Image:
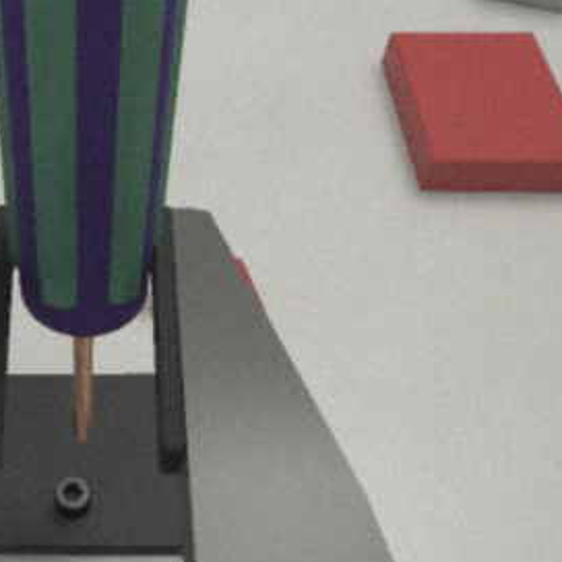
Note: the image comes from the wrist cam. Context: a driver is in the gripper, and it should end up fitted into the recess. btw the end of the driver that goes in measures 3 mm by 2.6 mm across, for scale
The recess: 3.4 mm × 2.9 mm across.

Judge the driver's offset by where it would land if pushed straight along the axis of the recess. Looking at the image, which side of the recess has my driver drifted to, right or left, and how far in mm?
Right, 1.7 mm

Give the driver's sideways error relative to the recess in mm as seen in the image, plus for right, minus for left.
+1.7 mm

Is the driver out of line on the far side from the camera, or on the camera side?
On the far side from the camera, 1.4 mm.

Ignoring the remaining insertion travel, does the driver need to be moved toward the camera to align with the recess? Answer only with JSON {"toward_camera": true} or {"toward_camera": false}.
{"toward_camera": true}

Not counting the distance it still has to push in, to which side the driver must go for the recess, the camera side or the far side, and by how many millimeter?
To the camera side, 1.4 mm.
